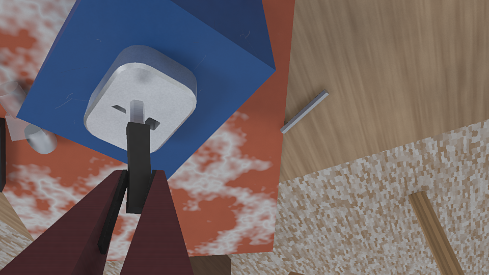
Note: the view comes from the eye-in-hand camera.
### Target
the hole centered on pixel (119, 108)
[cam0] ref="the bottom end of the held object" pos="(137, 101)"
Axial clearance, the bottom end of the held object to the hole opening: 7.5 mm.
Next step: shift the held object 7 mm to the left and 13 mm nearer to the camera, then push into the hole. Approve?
No. That move goes the wrong way. Tilt the held object's rear end 8° to the left and 4° nearer to the camera, pivoting on its tip. Roll it 15° clockwise, as seen from its rear end. Shift the held object 7 mm to the left and 13 mm further from the camera. Then push it straight in.
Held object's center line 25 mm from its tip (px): (138, 148)
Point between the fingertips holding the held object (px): (140, 174)
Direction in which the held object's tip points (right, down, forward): [-0.18, -0.76, 0.62]
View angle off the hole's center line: 42°
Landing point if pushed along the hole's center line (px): (139, 90)
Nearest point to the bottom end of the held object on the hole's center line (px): (117, 119)
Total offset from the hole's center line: 14 mm
